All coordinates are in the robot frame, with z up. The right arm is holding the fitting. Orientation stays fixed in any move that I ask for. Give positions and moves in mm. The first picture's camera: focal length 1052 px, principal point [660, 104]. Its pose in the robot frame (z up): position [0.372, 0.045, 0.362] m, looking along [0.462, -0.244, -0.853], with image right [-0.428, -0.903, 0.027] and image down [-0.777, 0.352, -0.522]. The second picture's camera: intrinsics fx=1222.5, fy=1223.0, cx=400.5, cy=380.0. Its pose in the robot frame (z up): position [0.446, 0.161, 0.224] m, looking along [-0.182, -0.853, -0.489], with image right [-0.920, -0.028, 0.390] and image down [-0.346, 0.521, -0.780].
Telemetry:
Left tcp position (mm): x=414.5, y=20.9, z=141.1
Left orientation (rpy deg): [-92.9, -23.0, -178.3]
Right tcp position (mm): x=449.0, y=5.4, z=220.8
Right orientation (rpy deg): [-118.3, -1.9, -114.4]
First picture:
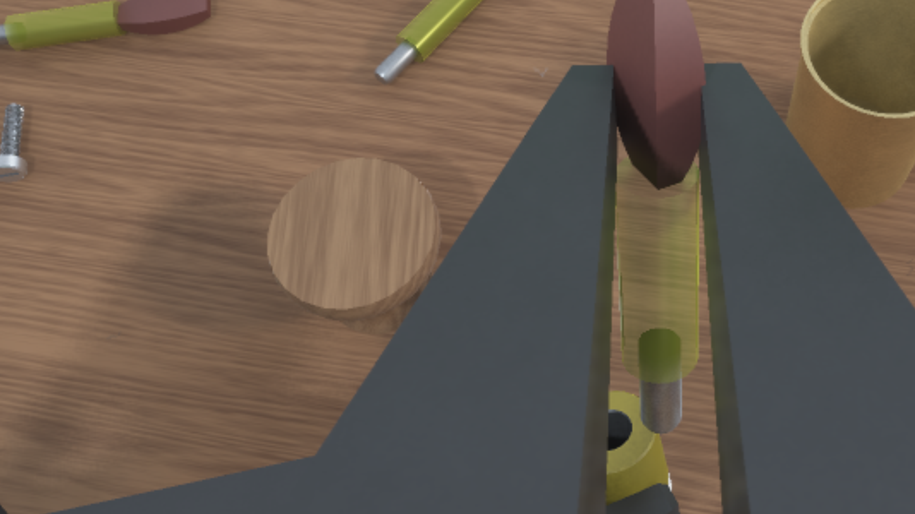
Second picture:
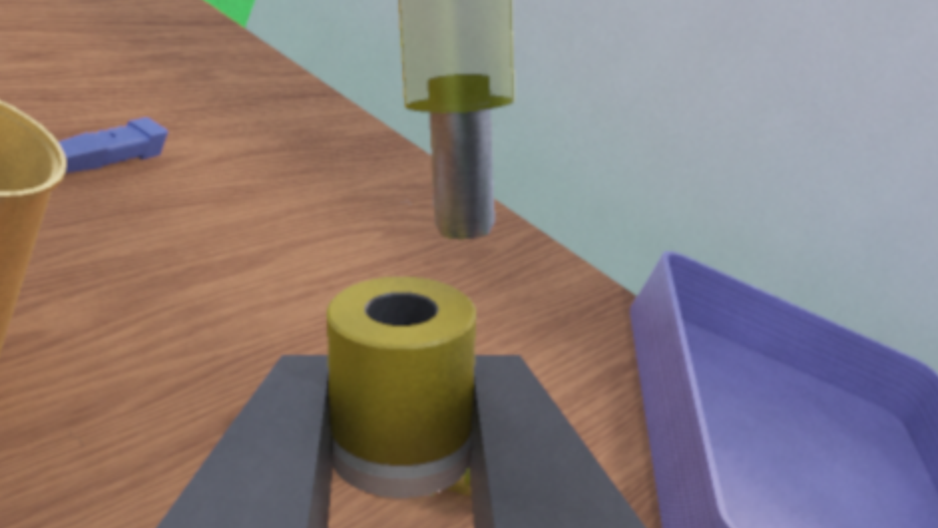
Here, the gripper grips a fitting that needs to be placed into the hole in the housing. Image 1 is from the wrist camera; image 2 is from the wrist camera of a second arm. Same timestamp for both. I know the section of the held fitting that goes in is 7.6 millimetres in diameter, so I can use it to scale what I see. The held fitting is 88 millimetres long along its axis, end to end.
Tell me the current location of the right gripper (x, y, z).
x=449.0, y=5.4, z=220.8

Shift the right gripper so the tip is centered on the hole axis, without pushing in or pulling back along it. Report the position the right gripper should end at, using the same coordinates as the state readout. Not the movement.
x=456.2, y=14.0, z=217.8
